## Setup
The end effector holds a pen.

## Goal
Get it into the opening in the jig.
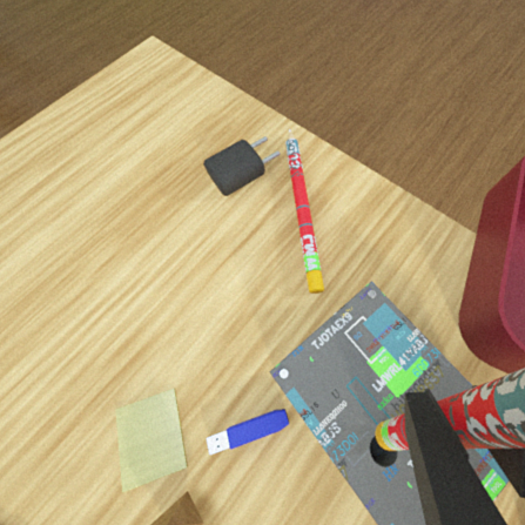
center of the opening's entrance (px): x=383, y=450
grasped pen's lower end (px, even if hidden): x=387, y=435
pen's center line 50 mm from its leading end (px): x=418, y=429
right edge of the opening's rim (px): x=397, y=450
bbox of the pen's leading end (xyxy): [377, 424, 397, 447]
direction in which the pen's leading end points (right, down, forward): [0.05, 0.59, 0.81]

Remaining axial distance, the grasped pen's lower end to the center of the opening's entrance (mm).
Unclear when looking along the axis: about 0 to 15 mm. A side view would help.
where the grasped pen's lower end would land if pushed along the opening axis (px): x=385, y=434
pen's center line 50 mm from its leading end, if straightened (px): x=424, y=459
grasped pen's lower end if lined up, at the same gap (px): x=385, y=451

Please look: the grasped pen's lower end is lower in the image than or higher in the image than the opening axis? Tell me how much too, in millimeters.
higher, 6.0 mm

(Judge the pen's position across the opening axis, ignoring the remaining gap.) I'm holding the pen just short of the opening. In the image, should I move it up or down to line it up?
down

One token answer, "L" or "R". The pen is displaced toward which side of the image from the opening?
R

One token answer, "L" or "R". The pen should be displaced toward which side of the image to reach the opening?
L

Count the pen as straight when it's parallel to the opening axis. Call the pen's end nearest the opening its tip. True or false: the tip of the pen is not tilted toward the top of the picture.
True

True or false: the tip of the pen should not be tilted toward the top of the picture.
False
